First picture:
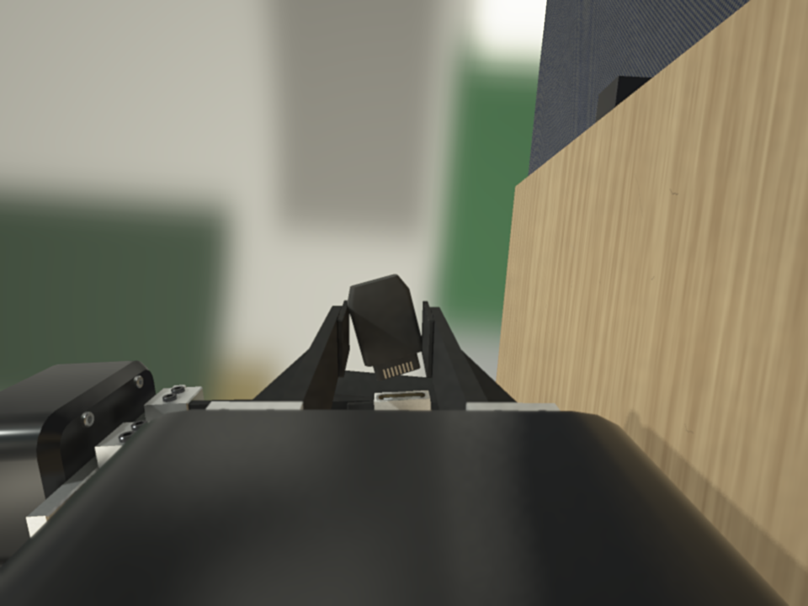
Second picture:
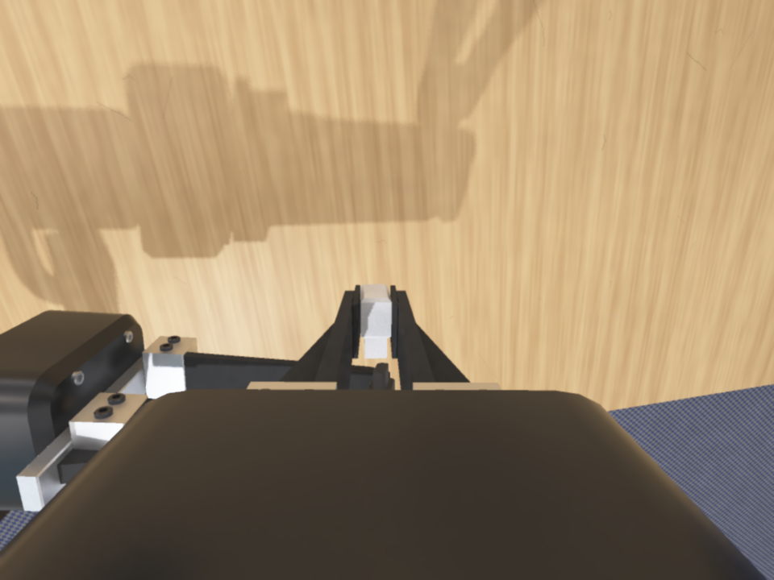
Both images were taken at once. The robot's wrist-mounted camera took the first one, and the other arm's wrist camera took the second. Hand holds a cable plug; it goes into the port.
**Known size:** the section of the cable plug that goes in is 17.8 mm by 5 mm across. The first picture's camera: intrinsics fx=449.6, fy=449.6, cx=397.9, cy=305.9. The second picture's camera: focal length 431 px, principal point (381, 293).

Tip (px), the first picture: (398, 373)
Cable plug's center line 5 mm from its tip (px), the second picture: (381, 379)
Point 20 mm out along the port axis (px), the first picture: (399, 346)
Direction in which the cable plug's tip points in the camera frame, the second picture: [-0.01, -1.00, -0.06]
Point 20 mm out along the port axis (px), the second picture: (374, 392)

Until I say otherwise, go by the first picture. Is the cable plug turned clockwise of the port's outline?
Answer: No.
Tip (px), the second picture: (380, 367)
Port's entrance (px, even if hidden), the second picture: (374, 347)
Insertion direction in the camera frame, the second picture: [0.01, -0.97, -0.26]

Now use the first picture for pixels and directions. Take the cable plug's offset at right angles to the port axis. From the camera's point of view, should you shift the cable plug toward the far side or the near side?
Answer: The near side

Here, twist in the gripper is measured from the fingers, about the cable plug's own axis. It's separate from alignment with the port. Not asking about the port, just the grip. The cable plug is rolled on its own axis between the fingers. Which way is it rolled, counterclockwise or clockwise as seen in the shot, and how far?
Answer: Counterclockwise, 9°

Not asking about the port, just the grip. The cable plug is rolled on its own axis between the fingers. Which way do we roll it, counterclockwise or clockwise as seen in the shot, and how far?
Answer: Clockwise, 9°
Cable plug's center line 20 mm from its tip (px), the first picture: (385, 324)

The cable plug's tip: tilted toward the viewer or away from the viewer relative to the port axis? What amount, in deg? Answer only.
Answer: 1 degree toward

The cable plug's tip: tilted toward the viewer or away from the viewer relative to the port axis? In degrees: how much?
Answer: 1 degree toward

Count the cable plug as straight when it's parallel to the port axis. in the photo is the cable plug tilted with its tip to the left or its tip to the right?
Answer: right
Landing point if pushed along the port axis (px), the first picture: (399, 393)
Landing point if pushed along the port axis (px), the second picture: (381, 348)
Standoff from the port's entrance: 8.3 mm
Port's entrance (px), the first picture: (401, 396)

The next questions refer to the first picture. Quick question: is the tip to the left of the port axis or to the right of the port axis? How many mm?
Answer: 0.8 mm left

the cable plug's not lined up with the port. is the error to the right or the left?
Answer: to the left

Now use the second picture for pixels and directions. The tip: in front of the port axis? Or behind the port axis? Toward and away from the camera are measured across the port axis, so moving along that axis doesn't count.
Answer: In front

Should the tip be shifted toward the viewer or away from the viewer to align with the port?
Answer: Away
